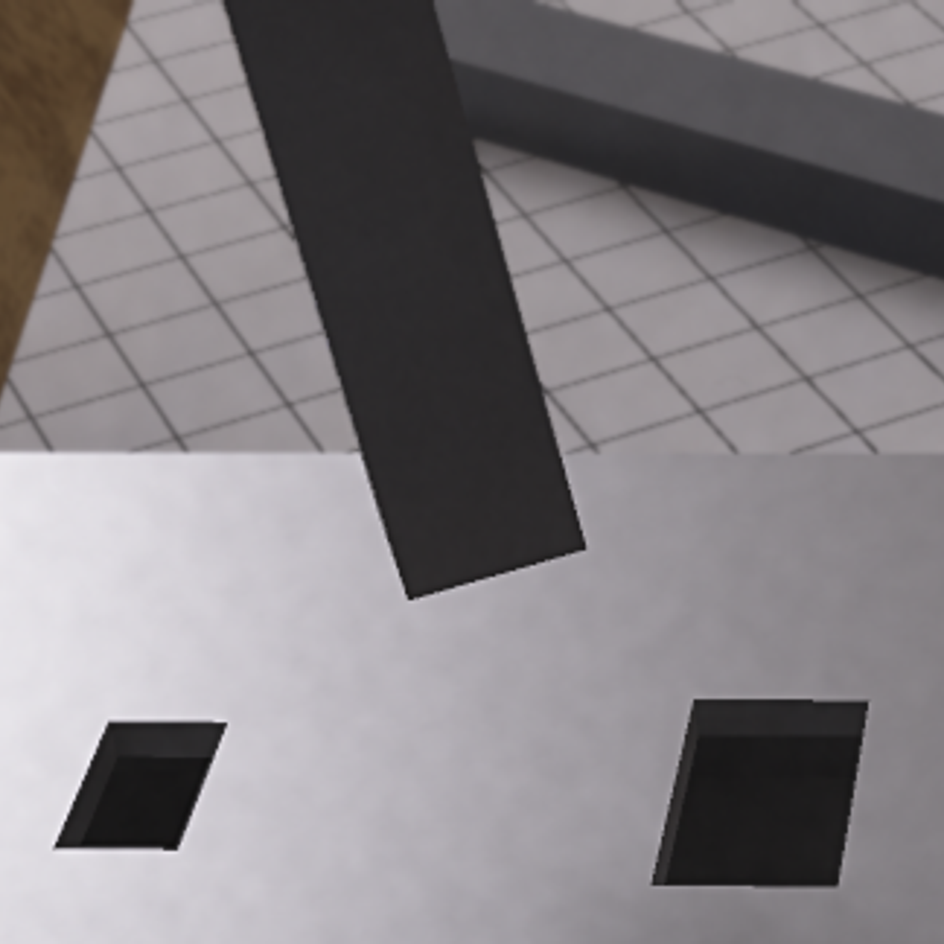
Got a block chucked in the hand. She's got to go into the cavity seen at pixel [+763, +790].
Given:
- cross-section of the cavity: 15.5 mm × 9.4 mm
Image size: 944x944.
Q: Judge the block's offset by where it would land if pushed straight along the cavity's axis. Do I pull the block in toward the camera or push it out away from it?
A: Pull it in toward the camera, 3.2 mm.

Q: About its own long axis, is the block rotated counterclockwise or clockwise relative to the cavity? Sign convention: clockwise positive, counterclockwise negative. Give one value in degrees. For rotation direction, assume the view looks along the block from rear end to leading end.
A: -21

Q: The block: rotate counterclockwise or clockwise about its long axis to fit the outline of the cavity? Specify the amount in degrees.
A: clockwise, 21°

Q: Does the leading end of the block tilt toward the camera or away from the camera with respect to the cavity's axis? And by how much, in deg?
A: toward, 17°

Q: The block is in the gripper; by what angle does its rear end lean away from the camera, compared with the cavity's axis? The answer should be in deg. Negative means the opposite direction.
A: 17

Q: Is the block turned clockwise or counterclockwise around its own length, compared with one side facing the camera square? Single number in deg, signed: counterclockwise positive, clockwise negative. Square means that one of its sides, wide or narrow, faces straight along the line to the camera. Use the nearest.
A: 2

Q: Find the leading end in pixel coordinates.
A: (480, 535)

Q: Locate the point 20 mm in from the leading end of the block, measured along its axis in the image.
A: (359, 124)

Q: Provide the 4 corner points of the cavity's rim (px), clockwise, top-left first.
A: (693, 699), (869, 700), (837, 887), (650, 885)

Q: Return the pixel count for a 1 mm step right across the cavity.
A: 19.6

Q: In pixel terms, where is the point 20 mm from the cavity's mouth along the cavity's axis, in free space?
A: (725, 453)

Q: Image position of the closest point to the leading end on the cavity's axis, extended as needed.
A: (734, 539)

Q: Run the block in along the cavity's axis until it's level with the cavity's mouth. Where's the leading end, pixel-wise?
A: (523, 784)

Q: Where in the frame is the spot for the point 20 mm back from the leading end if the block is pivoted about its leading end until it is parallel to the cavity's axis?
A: (414, 156)
